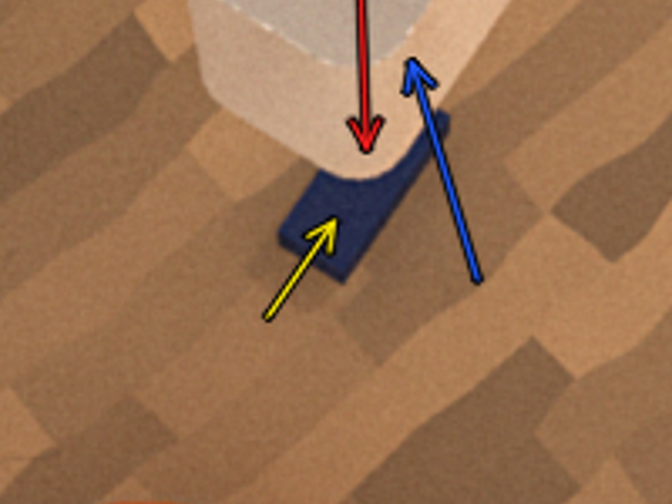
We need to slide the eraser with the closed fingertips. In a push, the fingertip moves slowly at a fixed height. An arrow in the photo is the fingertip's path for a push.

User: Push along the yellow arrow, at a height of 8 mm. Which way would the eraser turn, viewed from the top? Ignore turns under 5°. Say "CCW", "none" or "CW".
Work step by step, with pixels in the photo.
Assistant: The push goes from (267, 316) to (333, 222).
In the photo, it goes mostly up.
The center of mass is at (364, 180).
The push's line passes through the center of mass.
Pushing up, through the center of mass, slides it with almost no turn.
Answer: none
